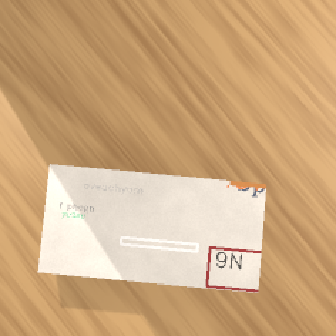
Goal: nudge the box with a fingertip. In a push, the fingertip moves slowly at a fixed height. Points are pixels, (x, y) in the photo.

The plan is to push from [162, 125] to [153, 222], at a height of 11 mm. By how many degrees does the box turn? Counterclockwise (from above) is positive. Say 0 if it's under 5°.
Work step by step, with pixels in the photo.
In the photo, it goes mostly down.
The center of mass is at [152, 226].
The push's line passes through the center of mass.
Pushing down, through the center of mass, slides it with almost no turn.
Answer: 0
